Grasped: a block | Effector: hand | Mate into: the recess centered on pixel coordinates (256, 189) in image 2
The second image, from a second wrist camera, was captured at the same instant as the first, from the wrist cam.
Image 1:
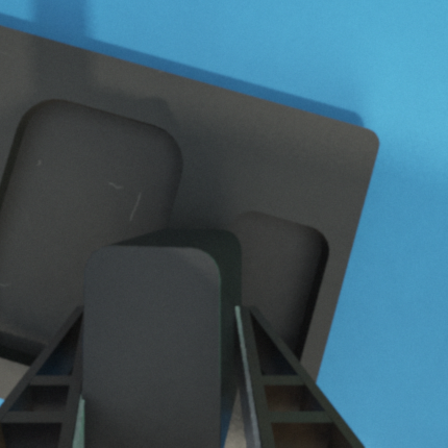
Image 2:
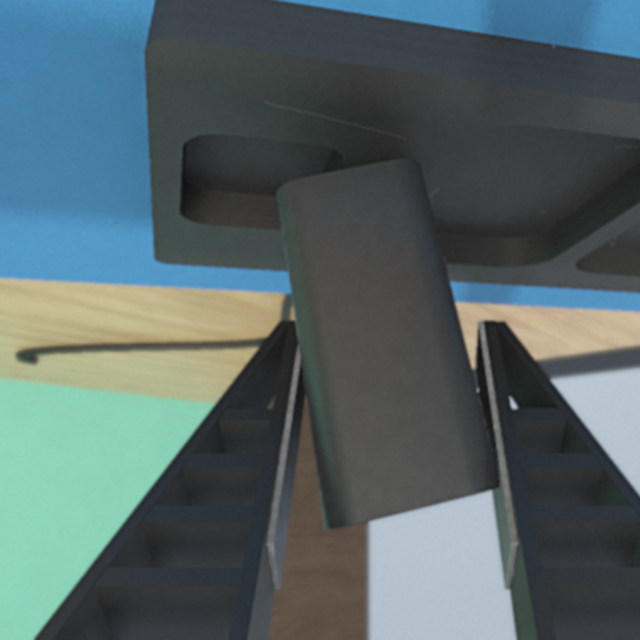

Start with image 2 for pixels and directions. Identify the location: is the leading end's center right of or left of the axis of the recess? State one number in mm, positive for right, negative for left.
17.9
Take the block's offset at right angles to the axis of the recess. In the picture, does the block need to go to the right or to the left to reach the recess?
It needs to go to the left.
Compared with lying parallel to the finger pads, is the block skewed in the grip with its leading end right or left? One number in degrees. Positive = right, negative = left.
-12
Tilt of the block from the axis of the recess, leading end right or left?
left
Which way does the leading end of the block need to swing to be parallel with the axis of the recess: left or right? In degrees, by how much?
11° right
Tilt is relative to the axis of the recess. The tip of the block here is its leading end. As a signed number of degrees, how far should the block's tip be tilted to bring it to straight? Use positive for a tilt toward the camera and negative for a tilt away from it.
-2°
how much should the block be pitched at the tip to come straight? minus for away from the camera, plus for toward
-2°
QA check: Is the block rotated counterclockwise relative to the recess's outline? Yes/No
Yes
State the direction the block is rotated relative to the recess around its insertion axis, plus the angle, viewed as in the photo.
counterclockwise, 16°
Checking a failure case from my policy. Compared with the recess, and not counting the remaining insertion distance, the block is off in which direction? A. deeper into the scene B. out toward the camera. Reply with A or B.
B
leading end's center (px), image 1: [194, 304]
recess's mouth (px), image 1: [264, 295]
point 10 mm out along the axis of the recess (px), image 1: [270, 305]
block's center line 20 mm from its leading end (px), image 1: [179, 323]
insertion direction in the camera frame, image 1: [0.02, 0.05, 1.00]
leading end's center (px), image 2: [353, 207]
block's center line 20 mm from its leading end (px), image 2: [375, 319]
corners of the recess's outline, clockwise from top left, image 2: [183, 129], [351, 148], [308, 232], [178, 222]
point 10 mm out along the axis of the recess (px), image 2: [251, 241]
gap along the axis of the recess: 4.6 mm
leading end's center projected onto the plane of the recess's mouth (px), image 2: [353, 184]
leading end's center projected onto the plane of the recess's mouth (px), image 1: [194, 300]
